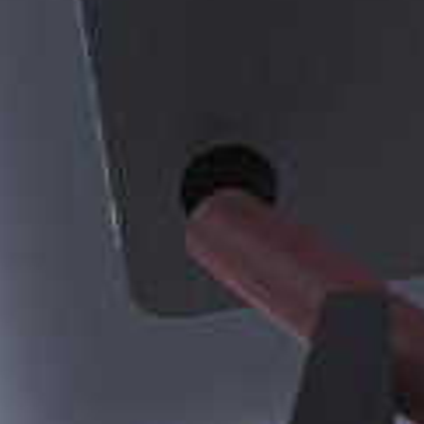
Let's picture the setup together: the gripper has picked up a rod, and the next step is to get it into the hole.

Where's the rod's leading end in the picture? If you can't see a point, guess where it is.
[221, 226]

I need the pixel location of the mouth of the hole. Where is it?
[229, 190]

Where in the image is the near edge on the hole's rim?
[216, 146]

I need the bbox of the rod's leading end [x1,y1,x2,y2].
[188, 193, 253, 260]

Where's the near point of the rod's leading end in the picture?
[213, 195]

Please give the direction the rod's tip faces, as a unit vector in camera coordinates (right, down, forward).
[-0.63, -0.31, 0.71]

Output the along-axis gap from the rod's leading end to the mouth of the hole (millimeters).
11 mm

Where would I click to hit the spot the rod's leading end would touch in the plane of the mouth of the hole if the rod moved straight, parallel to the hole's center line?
[211, 192]

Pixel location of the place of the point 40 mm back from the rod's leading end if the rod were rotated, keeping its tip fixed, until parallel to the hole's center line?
[268, 394]

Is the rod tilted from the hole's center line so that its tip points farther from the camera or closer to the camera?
closer

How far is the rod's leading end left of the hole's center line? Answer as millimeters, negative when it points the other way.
2

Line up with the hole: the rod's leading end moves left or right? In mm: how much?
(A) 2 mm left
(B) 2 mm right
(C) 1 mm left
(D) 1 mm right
B

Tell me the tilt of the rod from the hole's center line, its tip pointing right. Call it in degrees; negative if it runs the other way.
-21

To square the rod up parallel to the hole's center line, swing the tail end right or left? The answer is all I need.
left
